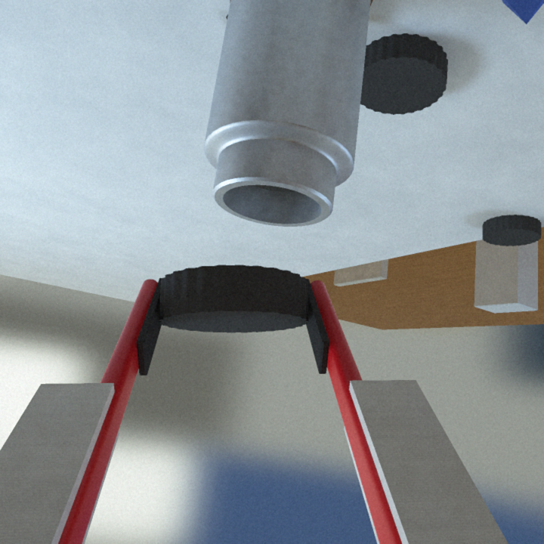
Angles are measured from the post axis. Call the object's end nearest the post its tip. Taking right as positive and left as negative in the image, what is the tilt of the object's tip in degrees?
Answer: -8°

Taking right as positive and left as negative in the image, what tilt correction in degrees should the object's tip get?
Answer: 8°

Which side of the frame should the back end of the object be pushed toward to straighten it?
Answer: Left

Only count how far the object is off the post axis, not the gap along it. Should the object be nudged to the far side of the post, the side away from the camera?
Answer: Yes

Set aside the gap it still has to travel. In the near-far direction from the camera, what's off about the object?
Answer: It's too near the camera.

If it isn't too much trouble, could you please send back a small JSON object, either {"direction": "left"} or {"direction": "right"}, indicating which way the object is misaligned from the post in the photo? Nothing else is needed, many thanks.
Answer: {"direction": "left"}

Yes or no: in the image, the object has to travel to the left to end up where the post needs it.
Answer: No

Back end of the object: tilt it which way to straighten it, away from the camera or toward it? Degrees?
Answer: Away from the camera, 2°

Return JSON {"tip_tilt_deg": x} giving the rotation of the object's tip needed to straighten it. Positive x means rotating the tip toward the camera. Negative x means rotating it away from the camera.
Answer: {"tip_tilt_deg": 2}
